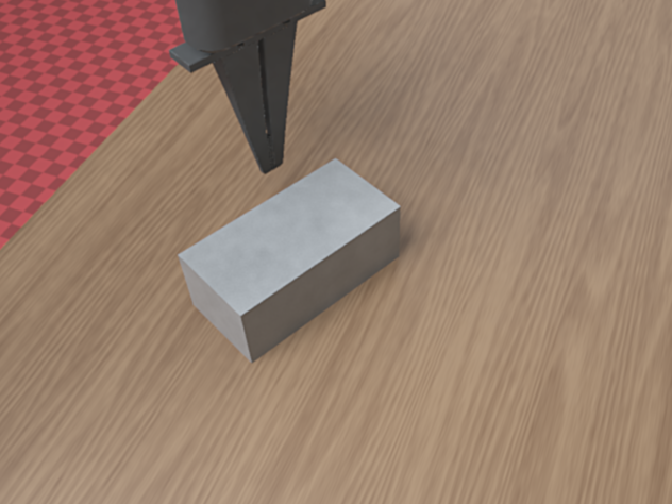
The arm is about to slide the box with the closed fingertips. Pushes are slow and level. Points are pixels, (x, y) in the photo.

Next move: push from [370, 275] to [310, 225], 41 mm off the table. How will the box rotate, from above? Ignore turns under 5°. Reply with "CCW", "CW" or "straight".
CCW
